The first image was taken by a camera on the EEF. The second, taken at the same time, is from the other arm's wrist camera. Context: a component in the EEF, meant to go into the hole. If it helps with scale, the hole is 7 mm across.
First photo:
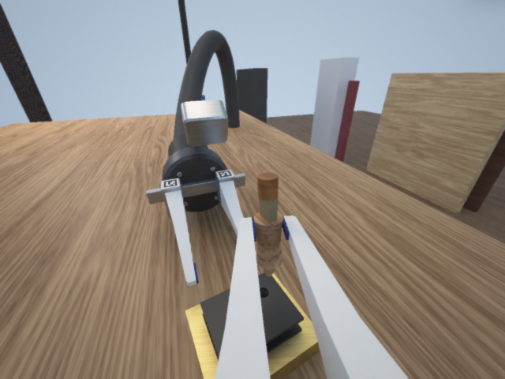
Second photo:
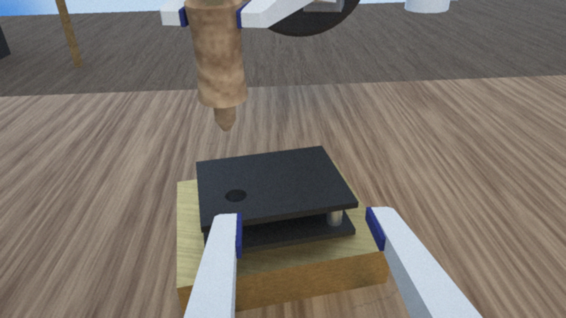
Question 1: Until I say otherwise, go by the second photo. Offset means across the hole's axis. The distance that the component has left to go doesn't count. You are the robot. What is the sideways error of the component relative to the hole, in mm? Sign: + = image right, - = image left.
-1 mm

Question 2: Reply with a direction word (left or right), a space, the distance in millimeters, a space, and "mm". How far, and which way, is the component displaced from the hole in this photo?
left 1 mm

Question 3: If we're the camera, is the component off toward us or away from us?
away from us

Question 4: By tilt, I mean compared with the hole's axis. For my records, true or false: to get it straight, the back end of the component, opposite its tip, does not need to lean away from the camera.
False

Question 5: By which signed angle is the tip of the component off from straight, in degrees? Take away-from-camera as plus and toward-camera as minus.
+5°
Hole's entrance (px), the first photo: [263, 292]
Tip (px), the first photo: [269, 274]
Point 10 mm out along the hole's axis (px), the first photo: [263, 281]
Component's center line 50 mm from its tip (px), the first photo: [267, 193]
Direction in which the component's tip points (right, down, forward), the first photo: [0.04, 0.91, 0.41]
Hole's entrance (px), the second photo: [235, 195]
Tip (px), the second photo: [226, 129]
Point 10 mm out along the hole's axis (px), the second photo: [233, 169]
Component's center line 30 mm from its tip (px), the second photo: [216, 30]
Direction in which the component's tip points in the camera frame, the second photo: [0.02, 0.81, 0.59]
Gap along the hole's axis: 21 mm
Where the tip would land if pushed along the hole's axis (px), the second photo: [232, 186]
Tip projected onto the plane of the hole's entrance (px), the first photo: [268, 298]

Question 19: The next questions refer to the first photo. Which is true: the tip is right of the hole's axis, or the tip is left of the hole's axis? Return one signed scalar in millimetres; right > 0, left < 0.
3

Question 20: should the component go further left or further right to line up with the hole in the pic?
further left

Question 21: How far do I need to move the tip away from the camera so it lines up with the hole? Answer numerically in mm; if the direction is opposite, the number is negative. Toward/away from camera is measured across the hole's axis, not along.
4

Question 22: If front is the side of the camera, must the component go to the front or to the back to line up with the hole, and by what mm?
To the back, 4 mm.
